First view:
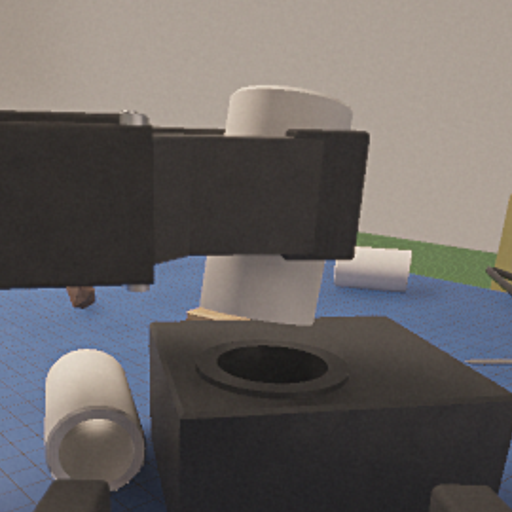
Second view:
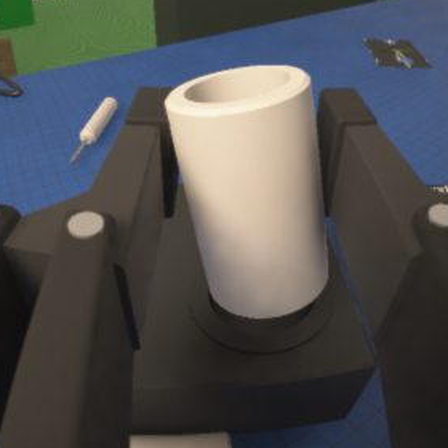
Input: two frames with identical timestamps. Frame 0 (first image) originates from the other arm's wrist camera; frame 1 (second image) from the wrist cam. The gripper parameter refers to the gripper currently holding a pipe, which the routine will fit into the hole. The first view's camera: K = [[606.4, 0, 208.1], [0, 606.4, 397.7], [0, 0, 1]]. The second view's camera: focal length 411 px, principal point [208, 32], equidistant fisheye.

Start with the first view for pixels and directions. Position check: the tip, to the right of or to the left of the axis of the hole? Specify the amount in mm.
left, 4.9 mm
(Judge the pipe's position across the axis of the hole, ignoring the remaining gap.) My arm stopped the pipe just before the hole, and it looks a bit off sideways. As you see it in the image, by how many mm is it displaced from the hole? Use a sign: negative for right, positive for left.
+4.9 mm
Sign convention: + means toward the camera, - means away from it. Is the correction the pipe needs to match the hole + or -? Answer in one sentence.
The correction is -.
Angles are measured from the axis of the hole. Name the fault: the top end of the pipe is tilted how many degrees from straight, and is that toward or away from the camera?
10.5 degrees away from the camera
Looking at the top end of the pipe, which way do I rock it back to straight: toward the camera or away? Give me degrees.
Toward the camera, 10.5°
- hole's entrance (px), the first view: [272, 363]
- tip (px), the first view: [256, 314]
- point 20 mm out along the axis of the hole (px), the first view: [277, 287]
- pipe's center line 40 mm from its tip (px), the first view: [284, 147]
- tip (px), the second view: [268, 275]
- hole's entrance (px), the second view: [262, 291]
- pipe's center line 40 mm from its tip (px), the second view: [244, 129]
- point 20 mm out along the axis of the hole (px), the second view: [265, 243]
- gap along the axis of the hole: 13.4 mm
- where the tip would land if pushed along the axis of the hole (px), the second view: [265, 305]
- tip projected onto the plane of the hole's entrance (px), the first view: [253, 364]
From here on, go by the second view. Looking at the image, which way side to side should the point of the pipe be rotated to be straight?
Left
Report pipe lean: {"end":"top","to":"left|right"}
{"end":"top","to":"left"}
